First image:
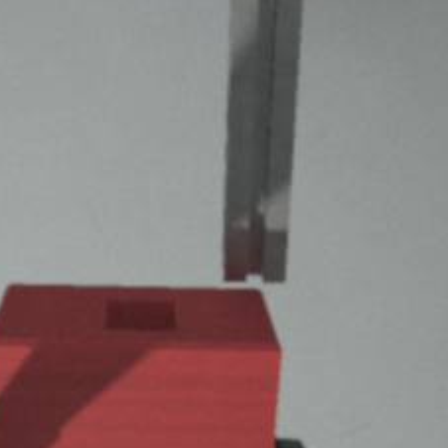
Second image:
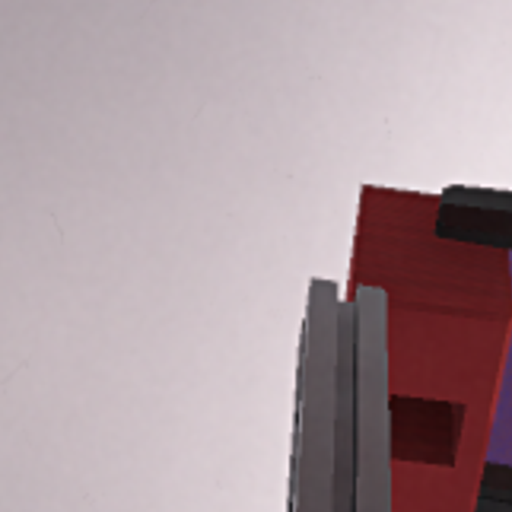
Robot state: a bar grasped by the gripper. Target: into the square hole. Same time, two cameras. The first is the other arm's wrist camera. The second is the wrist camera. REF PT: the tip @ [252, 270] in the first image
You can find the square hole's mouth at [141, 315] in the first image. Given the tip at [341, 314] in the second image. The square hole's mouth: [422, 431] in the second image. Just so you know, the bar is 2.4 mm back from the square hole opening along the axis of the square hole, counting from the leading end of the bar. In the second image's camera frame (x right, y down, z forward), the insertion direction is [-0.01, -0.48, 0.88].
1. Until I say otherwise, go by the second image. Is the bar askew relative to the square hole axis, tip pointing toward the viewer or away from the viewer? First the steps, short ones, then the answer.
If it were straight, the bar would be seen about 29° from end-on
It's seen about 31° from end-on
Its tail end leans 31 - 29 = 2° away from the viewer, so its tip points toward the viewer
=> toward
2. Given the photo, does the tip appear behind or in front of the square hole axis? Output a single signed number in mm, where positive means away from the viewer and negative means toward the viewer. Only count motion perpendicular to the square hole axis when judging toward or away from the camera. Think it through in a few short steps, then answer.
The second image: tip at [341, 314], square hole at [422, 431]
The first image: tip at [252, 270], square hole at [141, 315]
Let g be the gap along the axis, d the offset away from the second image's camera, and s the offset to the right in the second image
s ≈ -11.8 mm
In the second image it looks -15.6 mm out along the axis: 0.56 g + 0.83 d + 0.04 s = -15.6
In the first image it looks 7.9 mm out along the axis: 0.91 g - 0.05 d - 0.4 s = 7.9
Solving: g = 2.4 mm, d = -19.8 mm
=> -19.8
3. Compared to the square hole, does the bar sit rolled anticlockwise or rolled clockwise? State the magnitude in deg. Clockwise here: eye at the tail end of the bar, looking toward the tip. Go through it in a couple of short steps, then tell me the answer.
Across its tip, its midline runs from [304, 308] to [378, 320]
Matched to the square hole, that would run from [304, 310] to [378, 319]
So it's rolled about 3° clockwise
=> clockwise, 3°
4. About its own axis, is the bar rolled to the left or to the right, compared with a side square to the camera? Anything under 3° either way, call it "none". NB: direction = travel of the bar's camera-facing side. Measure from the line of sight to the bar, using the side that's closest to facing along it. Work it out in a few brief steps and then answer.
Across its tip, its midline runs from [304, 308] to [378, 320]
Square to the camera, that would run from [304, 314] to [378, 315]
So it's rolled about 9° to the right
=> right
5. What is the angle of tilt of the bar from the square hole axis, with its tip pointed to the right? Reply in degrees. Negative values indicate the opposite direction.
-2
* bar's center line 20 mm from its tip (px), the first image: [258, 154]
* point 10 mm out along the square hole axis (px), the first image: [143, 253]
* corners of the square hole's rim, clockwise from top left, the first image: [106, 300], [176, 301], [178, 330], [104, 329]
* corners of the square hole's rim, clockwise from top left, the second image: [389, 394], [467, 403], [454, 467], [379, 457]
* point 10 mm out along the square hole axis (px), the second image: [422, 472]
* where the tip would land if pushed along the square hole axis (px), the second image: [342, 306]
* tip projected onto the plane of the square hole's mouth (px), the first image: [251, 283]
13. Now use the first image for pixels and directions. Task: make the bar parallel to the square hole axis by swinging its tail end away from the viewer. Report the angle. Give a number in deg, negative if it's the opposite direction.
2
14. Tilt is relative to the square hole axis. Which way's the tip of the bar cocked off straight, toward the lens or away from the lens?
Away
